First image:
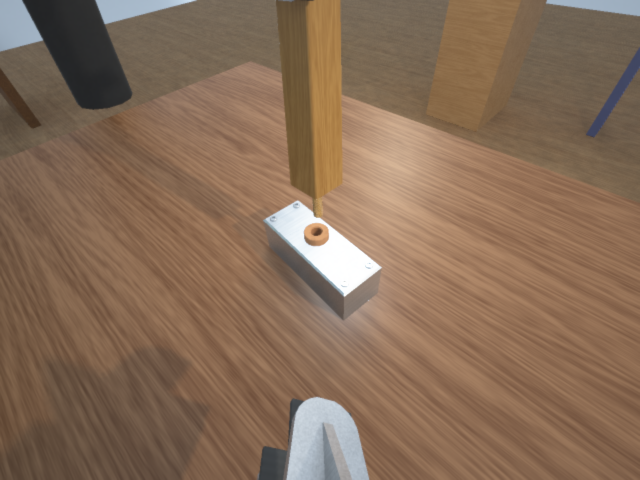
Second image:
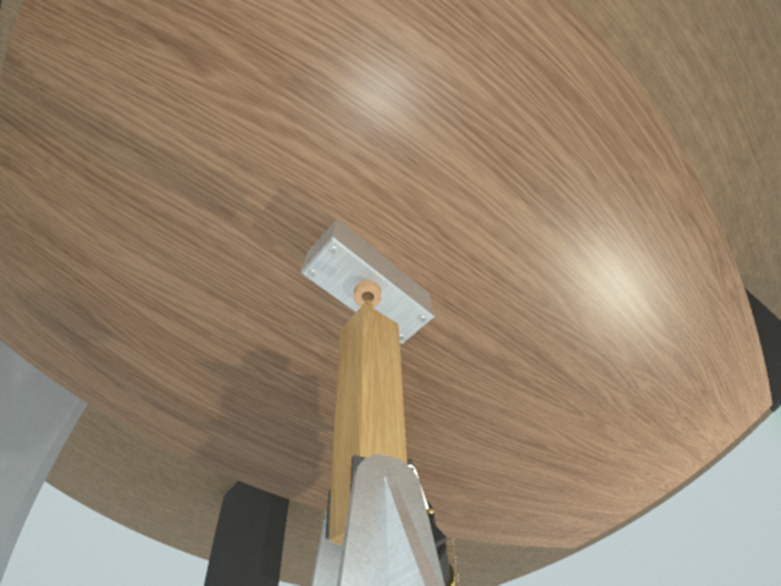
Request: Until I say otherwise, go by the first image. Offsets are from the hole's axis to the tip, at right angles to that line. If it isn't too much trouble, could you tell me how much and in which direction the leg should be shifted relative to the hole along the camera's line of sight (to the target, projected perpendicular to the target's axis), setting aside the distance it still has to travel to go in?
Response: 2.6 mm toward the camera

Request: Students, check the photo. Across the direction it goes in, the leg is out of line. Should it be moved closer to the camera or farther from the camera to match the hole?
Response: Closer

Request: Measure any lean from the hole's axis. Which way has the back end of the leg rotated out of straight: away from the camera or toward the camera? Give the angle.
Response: Away from the camera, 3°

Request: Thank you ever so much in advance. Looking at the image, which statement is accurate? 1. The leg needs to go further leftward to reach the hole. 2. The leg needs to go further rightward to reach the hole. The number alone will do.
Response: 1

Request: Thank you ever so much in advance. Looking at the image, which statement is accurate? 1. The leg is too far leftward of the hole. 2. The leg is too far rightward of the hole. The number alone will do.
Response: 2
